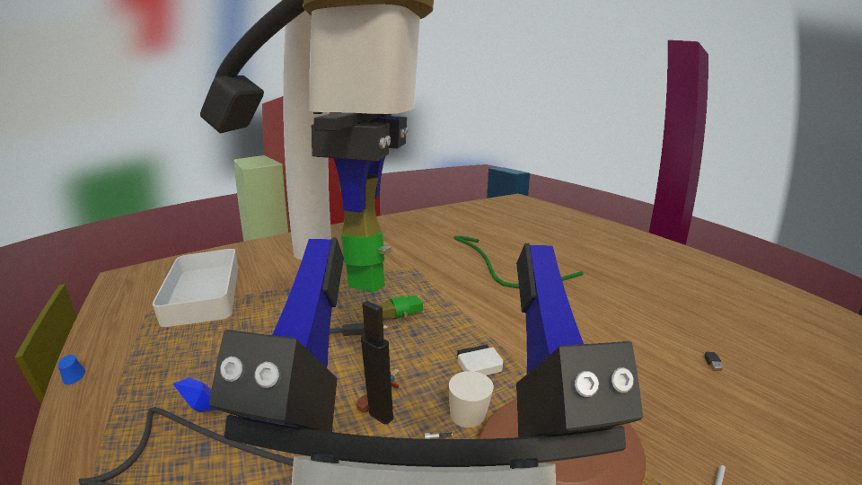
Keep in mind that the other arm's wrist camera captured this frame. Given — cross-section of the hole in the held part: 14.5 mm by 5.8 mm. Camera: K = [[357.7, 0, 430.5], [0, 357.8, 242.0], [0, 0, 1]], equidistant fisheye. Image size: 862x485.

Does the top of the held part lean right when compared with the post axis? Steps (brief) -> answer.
Lower end at (366, 286)
30 mm back along its center line: (362, 239)
If it were straight, that would be at (364, 241)
The difference has a component of 1.9 px left
At about 1.67 px/mm, that's 1.9 / 1.67 = 1.1 mm
Its top leans asin(1.1 / 30) = 2° that way, so its lower end points right
Answer: No

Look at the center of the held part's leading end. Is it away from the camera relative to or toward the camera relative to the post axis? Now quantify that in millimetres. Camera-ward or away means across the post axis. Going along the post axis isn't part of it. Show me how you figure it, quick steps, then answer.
Lower end at (366, 286), post at (371, 304)
Gap along the axis ≈ 14.4 mm
Pushed straight on, it lands at (367, 306)
Its miss has a component of 2.3 px toward the camera
Scale that way ≈ 0.78 px/mm
Offset = 2.3 / 0.78 = 2.9 mm
Answer: Toward, 2.9 mm

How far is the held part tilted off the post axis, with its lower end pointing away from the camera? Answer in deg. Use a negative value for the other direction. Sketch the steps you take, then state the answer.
If it were straight, the held part would be seen about 63° from end-on
It's seen about 70° from end-on
Its top leans 70 - 63 = 7° away from the camera, so its lower end points toward the camera
Answer: -7

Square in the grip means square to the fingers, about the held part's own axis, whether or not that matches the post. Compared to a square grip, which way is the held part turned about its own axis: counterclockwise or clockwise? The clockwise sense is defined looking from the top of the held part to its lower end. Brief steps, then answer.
Across its lower end, its midline runs from (354, 284) to (379, 289)
Square in the fingers, that would run from (351, 286) to (382, 287)
So it's rolled about 17° clockwise
Answer: Clockwise
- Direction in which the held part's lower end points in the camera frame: [0.04, 0.97, 0.23]
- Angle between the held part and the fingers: 14°
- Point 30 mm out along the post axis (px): (369, 261)
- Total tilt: 8°
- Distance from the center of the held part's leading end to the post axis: 4.0 mm
